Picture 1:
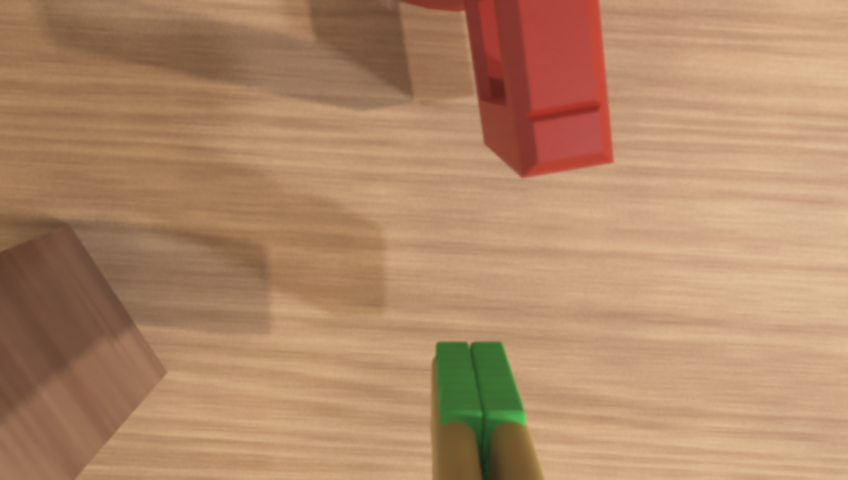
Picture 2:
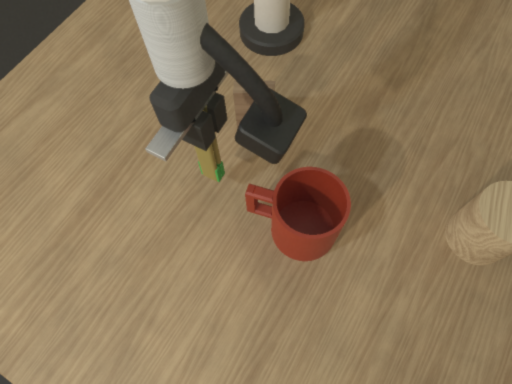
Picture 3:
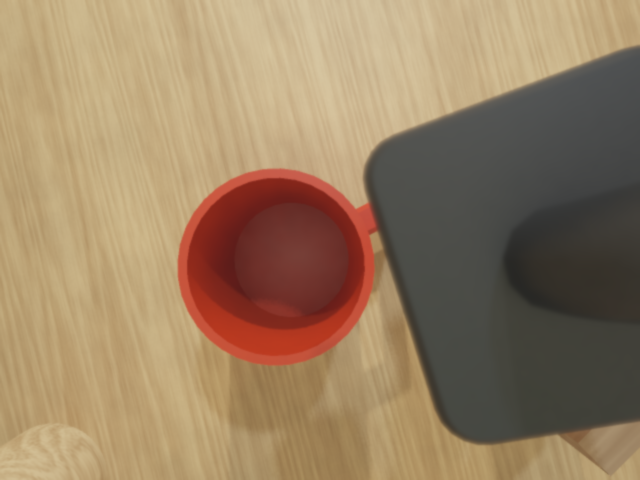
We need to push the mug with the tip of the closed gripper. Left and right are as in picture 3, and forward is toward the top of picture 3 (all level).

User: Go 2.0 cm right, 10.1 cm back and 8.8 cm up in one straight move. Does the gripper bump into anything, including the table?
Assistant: No
